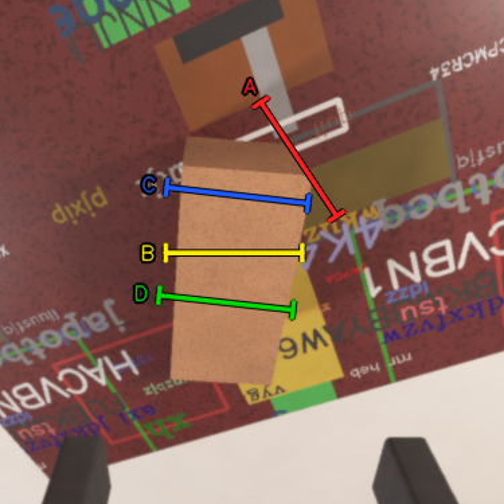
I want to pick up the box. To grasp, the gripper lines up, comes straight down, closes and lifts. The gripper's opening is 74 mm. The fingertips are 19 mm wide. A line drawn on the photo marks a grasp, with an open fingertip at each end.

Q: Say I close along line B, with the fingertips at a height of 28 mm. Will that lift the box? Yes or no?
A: Yes
